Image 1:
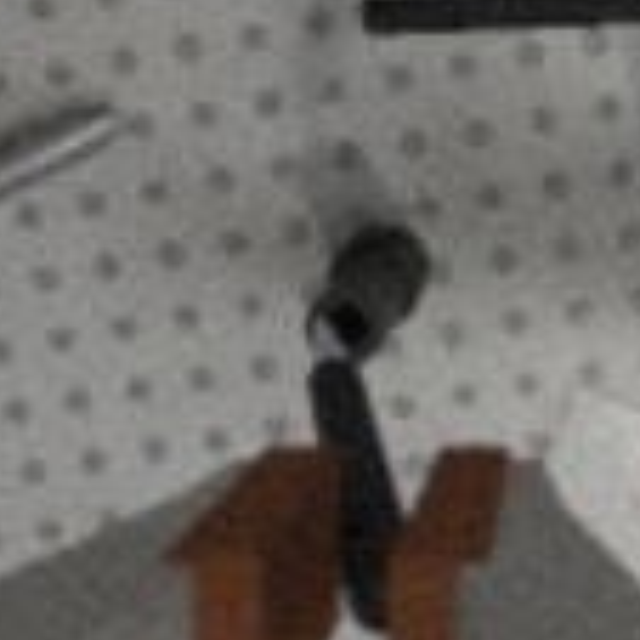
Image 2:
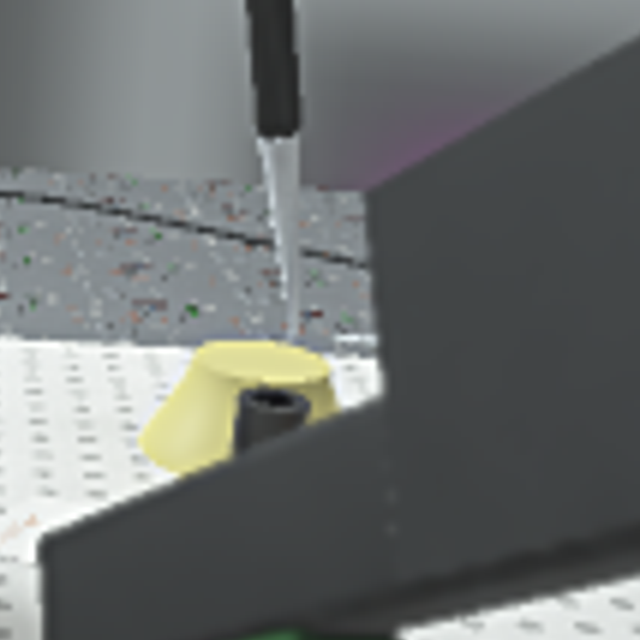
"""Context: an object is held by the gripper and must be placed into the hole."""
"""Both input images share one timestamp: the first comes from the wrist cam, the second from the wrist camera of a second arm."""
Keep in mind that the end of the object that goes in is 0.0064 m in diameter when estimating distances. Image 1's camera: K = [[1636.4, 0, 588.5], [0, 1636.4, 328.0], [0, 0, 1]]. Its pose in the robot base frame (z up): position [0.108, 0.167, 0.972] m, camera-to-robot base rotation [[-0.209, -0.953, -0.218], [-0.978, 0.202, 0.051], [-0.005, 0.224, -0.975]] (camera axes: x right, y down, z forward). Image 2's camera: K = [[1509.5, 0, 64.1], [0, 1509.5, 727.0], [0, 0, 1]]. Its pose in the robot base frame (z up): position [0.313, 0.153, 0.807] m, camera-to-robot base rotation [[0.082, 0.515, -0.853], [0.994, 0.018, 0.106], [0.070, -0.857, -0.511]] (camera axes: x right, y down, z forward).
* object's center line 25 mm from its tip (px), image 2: [283, 182]
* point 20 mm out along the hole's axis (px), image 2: [291, 284]
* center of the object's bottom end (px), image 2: [295, 336]
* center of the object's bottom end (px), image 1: [319, 321]
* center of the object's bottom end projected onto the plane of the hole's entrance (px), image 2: [284, 407]
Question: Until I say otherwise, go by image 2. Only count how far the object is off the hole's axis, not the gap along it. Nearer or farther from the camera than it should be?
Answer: nearer
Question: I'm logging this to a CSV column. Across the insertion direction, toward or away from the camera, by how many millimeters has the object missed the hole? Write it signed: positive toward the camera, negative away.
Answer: 3.7
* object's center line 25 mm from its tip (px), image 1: [331, 366]
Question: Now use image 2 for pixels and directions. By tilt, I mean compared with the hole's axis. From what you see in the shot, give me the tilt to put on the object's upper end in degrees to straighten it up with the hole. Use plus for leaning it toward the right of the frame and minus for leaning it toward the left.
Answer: 13°
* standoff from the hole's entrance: 12.4 mm
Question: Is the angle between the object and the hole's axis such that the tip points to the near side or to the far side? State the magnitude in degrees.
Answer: 1° to the near side
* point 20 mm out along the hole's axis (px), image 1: [324, 358]
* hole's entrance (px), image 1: [345, 327]
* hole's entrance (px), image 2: [274, 399]
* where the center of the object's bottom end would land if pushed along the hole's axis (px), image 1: [333, 303]
